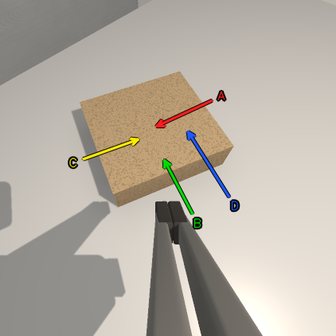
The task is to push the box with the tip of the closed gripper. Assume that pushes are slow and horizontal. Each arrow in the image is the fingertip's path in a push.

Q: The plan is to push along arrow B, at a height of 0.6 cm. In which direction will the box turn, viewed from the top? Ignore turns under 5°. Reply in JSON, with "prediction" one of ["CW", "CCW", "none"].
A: {"prediction": "none"}
